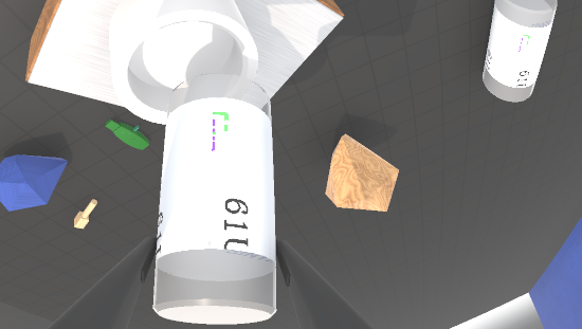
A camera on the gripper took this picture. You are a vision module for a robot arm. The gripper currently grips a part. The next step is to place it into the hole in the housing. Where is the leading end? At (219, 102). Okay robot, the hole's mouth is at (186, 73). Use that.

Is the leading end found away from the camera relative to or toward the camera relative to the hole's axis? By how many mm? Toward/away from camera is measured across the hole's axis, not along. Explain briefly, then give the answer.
Leading end at (219, 102), hole at (186, 73)
Gap along the axis ≈ 8.2 mm
Pushed straight in, it lands at (215, 91)
Its miss has a component of 25.6 px away from the camera
Scale that way ≈ 1.54 px/mm
Offset = 25.6 / 1.54 = 16.6 mm
=> 16.6 mm away
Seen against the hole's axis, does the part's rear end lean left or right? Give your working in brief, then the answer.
Leading end at (219, 102)
50 mm back along its center line: (217, 196)
If it were straight, that would be at (245, 183)
The difference has a component of 30.8 px left
At about 2.36 px/mm, that's 30.8 / 2.36 = 13.1 mm
Its rear end leans asin(13.1 / 50) = 15° that way, so its leading end points right
=> left
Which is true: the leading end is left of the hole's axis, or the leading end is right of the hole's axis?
right
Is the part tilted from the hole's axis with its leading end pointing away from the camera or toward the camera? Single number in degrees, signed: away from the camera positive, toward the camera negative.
-8
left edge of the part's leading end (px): (174, 106)
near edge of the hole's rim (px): (171, 27)
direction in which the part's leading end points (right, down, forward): [0.02, -0.94, 0.35]
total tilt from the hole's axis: 17°
